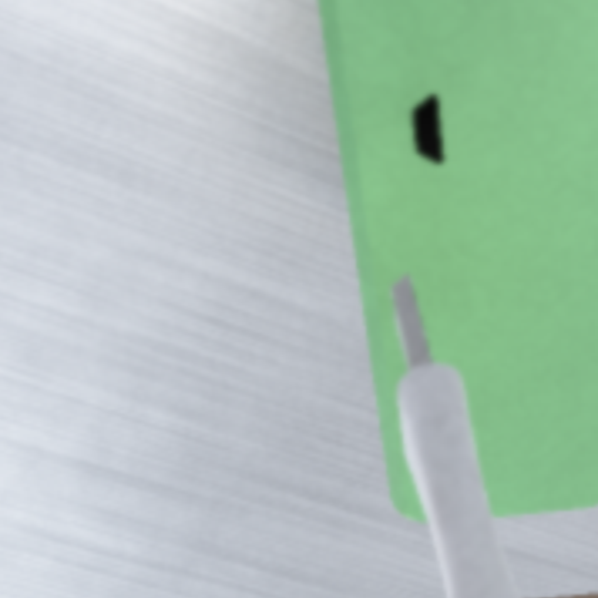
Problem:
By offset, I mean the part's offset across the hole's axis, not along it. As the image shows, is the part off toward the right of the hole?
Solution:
No

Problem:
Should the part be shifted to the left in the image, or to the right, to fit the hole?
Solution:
It should be shifted to the right.

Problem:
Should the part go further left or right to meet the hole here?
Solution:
right

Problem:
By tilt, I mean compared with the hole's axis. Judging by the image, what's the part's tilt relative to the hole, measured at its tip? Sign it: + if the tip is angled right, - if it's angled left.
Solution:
-6.3°

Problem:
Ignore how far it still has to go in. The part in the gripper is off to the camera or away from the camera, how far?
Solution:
Away from the camera, 5.6 mm.

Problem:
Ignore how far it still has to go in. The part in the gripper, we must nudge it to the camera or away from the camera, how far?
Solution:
To the camera, 5.6 mm.

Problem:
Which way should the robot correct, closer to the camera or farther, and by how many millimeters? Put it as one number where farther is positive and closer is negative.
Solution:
-5.6 mm
